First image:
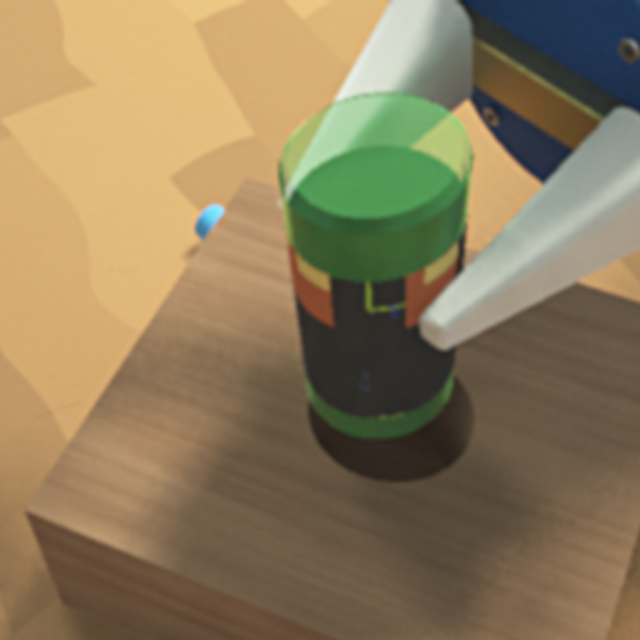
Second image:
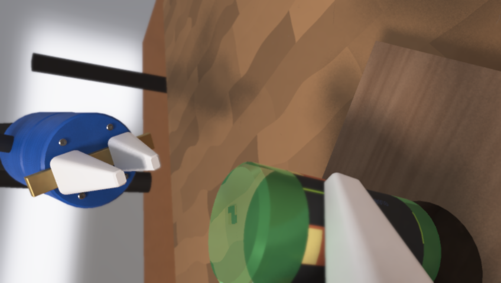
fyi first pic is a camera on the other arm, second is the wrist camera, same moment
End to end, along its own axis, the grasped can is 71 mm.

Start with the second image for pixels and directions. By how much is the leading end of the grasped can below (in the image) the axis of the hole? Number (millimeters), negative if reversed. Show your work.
Leading end at (398, 247), hole at (421, 258)
Gap along the axis ≈ 13.4 mm
Pushed straight in, it lands at (420, 245)
Its miss has a component of 13.2 px up in the image
Scale that way ≈ 2.71 px/mm
Offset = 13.2 / 2.71 = 4.9 mm
Answer: -4.9
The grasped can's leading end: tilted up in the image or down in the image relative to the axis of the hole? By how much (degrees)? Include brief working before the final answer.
Leading end at (398, 247)
50 mm back along its center line: (289, 231)
If it were straight, that would be at (289, 255)
The difference has a component of 24.2 px up in the image
At about 3.32 px/mm, that's 24.2 / 3.32 = 7.3 mm
Its rear end leans asin(7.3 / 50) = 8° that way, so its leading end points down in the image
Answer: 8° down
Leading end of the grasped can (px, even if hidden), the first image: (379, 382)
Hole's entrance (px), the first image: (391, 412)
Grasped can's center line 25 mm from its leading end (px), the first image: (377, 316)
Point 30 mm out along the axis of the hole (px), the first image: (408, 335)
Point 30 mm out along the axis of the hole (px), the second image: (367, 264)
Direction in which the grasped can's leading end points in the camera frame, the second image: [0.87, 0.23, 0.42]
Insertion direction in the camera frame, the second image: [0.88, 0.10, 0.47]
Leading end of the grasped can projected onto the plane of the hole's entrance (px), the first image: (373, 414)
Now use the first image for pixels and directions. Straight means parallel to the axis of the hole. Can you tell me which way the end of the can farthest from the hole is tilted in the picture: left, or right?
Left
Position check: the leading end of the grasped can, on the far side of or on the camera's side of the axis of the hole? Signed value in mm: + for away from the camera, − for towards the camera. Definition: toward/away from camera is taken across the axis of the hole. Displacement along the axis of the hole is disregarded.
-1.7
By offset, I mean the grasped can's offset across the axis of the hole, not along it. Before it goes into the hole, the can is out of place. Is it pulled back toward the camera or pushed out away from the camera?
Pulled back
